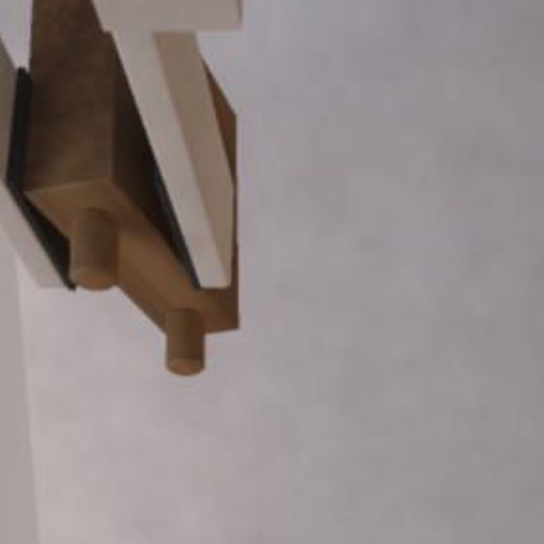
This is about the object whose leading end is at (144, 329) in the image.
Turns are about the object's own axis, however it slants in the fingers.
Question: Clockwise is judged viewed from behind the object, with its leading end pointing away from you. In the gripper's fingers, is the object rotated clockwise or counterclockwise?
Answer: clockwise

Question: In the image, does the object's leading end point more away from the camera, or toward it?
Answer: toward
